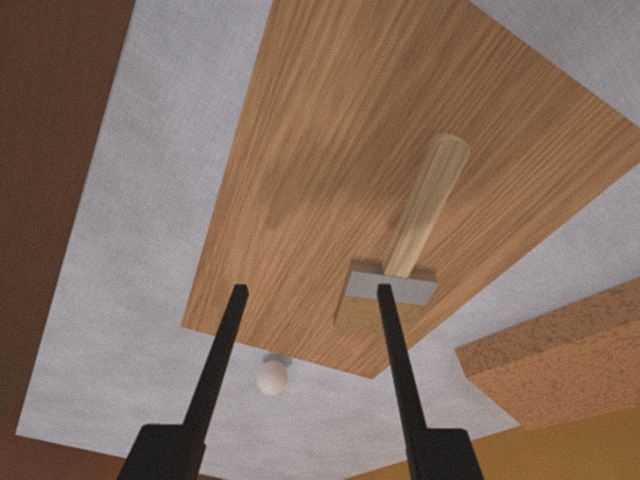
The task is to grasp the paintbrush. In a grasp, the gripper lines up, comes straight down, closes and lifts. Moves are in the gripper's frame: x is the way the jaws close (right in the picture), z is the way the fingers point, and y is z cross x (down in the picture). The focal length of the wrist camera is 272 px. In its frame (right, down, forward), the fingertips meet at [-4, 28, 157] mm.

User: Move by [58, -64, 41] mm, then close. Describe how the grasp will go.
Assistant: It's held firmly, and lifts cleanly.

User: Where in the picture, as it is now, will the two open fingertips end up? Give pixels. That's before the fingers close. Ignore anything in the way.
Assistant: [347, 152] and [483, 149]

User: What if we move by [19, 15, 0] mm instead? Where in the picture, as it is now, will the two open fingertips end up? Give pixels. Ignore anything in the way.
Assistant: [283, 305] and [405, 305]

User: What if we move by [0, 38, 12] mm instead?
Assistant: [262, 312] and [368, 312]

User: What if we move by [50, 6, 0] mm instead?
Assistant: [335, 294] and [463, 294]

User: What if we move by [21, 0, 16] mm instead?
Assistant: [287, 268] and [407, 268]
